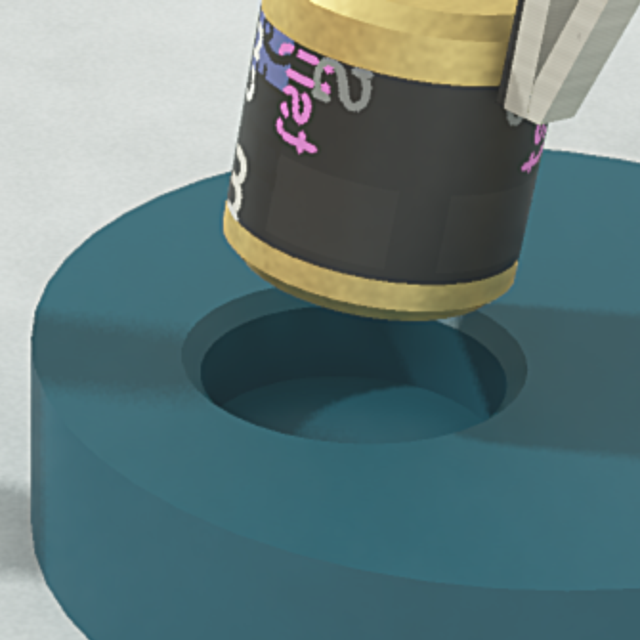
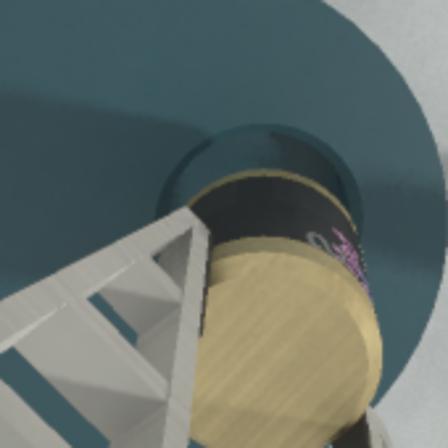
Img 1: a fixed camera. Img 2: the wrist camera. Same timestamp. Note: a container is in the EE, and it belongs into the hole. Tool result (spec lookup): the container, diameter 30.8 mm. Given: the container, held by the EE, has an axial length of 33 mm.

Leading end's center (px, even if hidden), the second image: (264, 253)
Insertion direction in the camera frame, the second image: [-0.14, -0.22, 0.97]
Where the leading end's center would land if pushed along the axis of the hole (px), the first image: (361, 355)
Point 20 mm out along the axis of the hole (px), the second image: (277, 274)
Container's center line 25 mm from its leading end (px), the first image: (410, 39)
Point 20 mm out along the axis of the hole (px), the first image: (363, 186)
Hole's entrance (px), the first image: (354, 358)
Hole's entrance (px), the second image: (260, 225)

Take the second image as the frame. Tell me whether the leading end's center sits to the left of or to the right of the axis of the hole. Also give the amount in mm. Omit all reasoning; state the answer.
Left, 0.9 mm
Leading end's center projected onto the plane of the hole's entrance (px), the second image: (255, 228)
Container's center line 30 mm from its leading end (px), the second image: (264, 356)
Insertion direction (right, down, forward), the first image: [-0.03, 0.87, 0.50]
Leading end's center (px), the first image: (365, 265)

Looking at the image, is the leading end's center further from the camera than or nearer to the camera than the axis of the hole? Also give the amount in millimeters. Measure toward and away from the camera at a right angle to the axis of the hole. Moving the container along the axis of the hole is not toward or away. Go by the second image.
Further, 0.4 mm

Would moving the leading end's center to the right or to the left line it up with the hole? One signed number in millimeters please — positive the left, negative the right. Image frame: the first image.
0.7

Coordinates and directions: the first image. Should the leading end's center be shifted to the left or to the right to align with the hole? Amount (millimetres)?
Left, 0.7 mm

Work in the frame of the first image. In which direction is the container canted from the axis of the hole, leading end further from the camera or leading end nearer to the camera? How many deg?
Nearer, 4°

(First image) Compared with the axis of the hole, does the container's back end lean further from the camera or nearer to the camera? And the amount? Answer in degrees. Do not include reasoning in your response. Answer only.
Further, 4°
